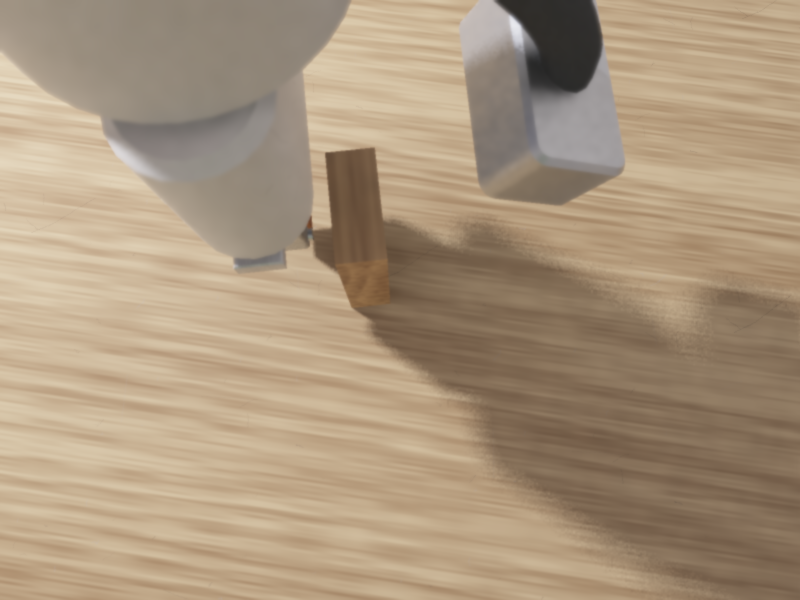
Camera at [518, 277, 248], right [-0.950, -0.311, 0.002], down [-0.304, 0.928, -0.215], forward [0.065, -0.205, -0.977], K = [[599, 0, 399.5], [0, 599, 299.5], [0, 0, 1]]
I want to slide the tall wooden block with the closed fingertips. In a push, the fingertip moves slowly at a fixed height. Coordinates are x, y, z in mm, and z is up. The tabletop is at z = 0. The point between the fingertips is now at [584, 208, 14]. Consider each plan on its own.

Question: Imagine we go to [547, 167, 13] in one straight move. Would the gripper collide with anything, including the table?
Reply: Yes.

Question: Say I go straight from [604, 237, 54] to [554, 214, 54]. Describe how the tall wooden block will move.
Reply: It starts to tip over.
